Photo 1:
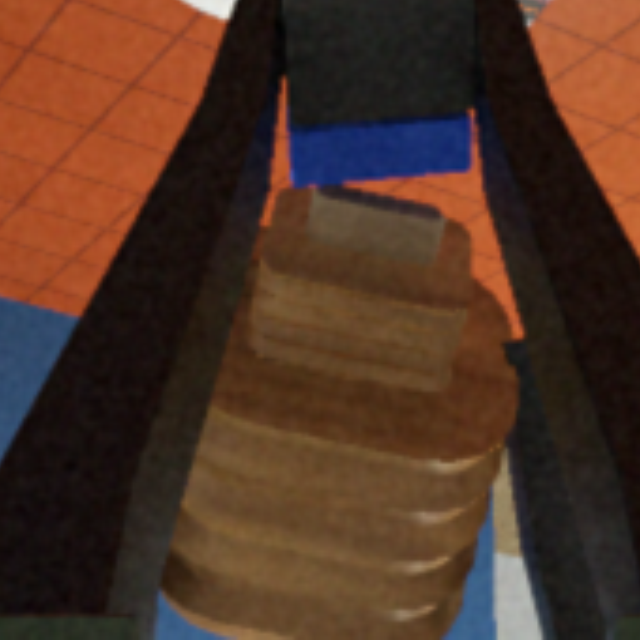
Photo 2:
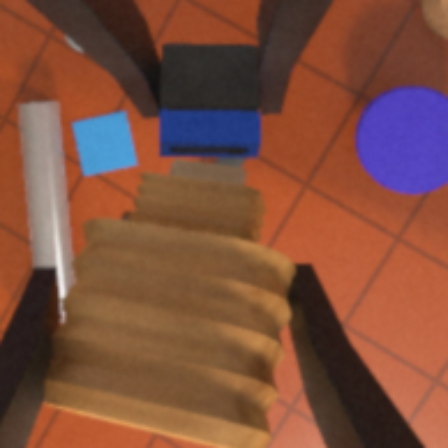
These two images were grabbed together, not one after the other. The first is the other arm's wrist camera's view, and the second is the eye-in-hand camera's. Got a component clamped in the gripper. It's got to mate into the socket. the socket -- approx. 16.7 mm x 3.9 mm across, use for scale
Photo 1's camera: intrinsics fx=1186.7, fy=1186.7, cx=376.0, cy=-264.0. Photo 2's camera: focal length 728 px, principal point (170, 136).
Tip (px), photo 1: (380, 201)
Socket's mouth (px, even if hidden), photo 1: (377, 157)
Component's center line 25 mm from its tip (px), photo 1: (341, 372)
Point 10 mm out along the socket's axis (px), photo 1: (378, 228)
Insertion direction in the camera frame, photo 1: [-0.01, -0.95, -0.30]
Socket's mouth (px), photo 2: (209, 150)
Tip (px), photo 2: (209, 165)
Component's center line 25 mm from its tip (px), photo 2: (183, 285)
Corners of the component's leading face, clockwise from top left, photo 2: (173, 158), (244, 167), (245, 173), (176, 164)
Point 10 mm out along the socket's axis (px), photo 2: (209, 195)
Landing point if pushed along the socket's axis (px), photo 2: (209, 146)
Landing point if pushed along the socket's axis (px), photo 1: (380, 169)
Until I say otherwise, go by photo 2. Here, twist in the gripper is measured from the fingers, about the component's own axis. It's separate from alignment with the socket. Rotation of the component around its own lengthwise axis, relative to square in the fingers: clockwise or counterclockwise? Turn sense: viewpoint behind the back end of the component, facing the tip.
Counterclockwise
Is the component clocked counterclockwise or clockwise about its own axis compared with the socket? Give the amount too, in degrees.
12° counterclockwise
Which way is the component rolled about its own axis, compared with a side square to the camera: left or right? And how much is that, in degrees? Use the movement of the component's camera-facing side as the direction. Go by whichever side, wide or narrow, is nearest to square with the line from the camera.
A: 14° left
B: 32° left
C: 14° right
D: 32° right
A
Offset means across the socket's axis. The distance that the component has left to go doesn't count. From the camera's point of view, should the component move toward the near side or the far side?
Toward the far side.
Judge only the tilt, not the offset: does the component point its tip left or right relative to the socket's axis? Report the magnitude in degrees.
12° right
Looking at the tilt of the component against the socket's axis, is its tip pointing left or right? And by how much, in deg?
12° right
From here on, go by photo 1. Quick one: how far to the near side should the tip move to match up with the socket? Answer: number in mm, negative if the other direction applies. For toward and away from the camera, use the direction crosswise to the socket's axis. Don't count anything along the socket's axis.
-2.2
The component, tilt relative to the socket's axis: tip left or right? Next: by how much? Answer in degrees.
12° right
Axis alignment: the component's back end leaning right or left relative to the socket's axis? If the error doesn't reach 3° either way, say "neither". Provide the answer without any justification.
Left
